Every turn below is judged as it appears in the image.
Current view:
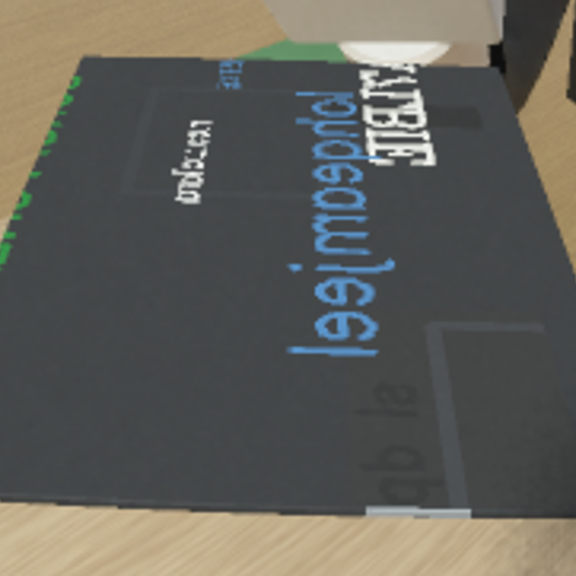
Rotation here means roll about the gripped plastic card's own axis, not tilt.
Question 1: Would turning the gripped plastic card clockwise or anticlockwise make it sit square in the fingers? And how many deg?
0.0°
